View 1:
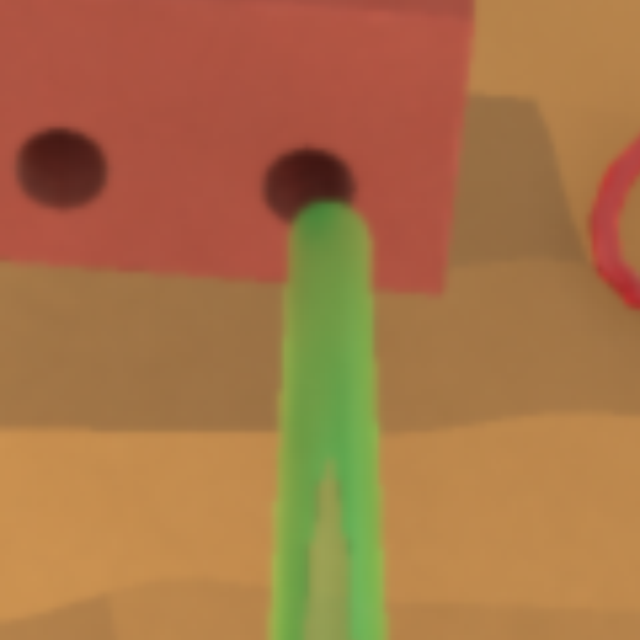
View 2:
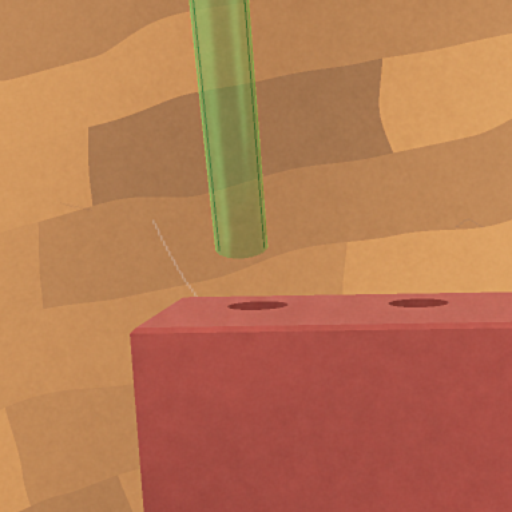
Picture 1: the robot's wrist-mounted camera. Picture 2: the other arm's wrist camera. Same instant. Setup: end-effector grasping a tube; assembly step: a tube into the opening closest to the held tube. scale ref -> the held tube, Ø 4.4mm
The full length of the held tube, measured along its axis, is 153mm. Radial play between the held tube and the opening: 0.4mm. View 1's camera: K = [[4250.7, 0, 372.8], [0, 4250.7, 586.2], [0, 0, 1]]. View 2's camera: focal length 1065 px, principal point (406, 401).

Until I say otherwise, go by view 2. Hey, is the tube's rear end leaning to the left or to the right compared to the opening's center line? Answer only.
left

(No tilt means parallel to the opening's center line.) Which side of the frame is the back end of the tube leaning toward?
Left

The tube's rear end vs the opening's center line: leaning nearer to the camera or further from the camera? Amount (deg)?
19.3° nearer

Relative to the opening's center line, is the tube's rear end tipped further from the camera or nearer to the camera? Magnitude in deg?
19.3° nearer

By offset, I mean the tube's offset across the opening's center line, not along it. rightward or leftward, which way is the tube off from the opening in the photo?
leftward

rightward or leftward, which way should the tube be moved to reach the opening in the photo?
rightward

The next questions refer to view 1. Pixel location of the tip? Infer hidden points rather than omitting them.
(329, 241)

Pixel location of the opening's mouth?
(309, 188)

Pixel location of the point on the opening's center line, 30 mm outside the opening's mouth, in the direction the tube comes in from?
(300, 493)

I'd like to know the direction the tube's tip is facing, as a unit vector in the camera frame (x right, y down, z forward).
[-0.01, -0.28, 0.96]

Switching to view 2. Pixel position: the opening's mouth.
(258, 305)

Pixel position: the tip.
(241, 247)

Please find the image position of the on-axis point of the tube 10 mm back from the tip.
(231, 132)

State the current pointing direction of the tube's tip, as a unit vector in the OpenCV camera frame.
[0.00, 0.84, 0.54]

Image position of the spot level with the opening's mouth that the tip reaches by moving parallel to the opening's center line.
(244, 305)

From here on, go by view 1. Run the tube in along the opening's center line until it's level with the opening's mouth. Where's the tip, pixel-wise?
(330, 195)

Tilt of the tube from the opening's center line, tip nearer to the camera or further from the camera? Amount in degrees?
19.4° further

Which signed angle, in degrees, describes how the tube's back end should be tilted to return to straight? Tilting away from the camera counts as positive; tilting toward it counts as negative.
+19.4°
